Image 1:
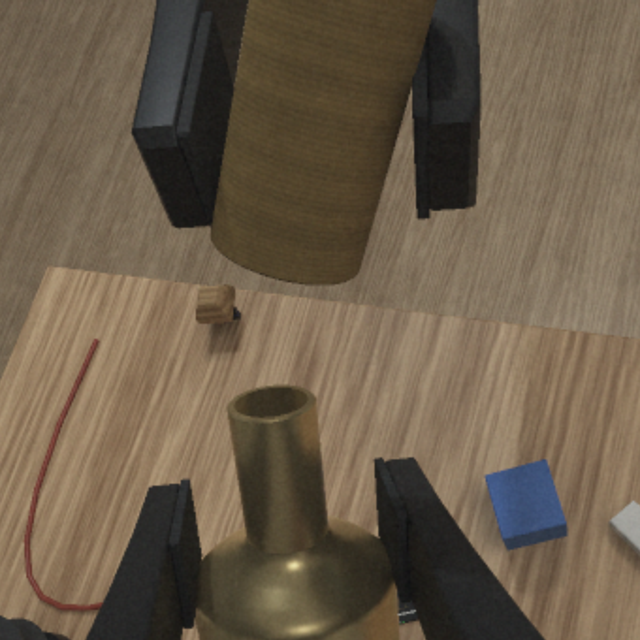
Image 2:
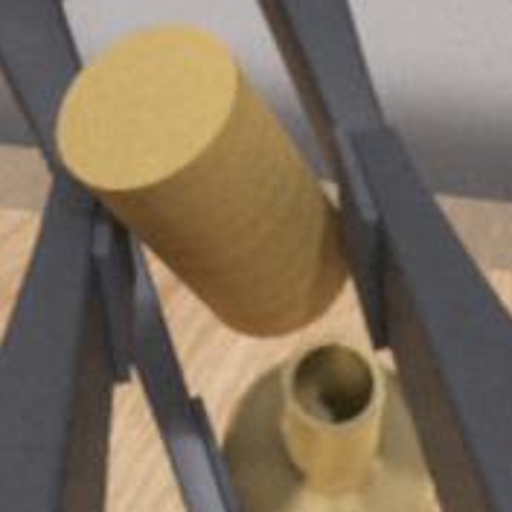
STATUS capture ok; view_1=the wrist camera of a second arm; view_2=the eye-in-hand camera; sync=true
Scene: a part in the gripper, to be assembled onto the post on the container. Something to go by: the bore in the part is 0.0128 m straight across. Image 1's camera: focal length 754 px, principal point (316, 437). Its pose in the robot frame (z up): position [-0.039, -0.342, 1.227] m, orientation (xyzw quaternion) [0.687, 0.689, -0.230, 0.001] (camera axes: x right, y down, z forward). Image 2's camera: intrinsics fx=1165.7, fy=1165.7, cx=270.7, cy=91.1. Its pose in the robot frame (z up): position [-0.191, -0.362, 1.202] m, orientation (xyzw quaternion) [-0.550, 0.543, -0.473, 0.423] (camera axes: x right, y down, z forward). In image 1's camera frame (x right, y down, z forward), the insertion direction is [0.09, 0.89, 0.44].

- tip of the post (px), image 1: (271, 401)
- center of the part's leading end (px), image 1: (285, 253)
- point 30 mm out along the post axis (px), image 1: (238, 142)
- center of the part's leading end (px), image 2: (278, 264)
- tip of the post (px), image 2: (333, 383)
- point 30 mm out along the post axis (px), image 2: (338, 265)
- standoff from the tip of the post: 19.4 mm
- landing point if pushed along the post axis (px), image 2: (282, 338)
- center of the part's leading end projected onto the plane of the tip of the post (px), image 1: (303, 420)
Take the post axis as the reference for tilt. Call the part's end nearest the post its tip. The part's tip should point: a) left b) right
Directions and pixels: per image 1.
b
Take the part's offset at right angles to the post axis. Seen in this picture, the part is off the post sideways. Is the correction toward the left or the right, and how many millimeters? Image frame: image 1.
Toward the left, 3.6 mm
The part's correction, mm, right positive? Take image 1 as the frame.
-3.6 mm
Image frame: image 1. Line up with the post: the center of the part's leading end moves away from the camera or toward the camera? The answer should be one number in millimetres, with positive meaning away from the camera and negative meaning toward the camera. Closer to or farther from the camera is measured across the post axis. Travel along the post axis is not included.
6.7
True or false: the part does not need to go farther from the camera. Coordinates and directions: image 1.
False
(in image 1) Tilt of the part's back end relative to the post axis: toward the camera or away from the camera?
toward
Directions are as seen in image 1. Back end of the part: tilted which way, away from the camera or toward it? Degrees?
Toward the camera, 9.3°
